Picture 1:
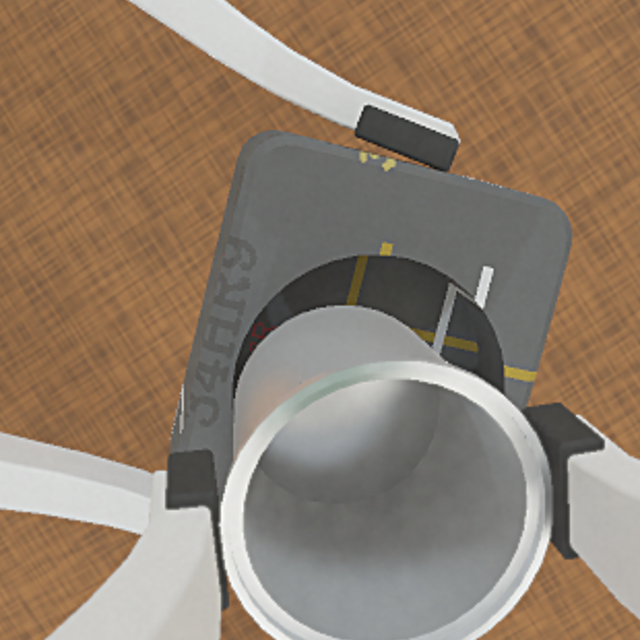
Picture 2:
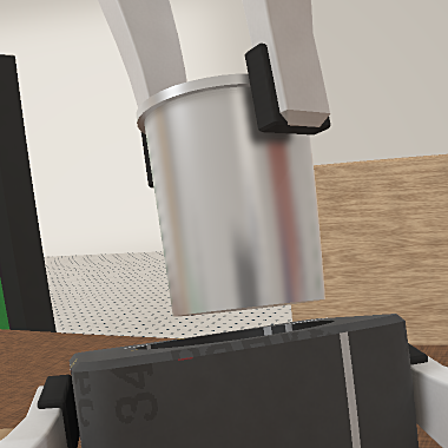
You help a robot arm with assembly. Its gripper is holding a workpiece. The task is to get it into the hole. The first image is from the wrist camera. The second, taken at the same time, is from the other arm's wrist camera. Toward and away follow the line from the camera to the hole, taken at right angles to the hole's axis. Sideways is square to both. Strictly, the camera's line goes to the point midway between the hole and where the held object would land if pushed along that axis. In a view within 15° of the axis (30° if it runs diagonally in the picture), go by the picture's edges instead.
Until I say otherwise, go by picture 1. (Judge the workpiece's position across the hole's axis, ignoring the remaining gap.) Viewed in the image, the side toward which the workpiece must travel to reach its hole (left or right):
Right
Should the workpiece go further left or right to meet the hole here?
right
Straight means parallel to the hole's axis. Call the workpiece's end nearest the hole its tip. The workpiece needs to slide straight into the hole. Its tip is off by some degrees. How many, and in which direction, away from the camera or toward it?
2 degrees, toward the camera.
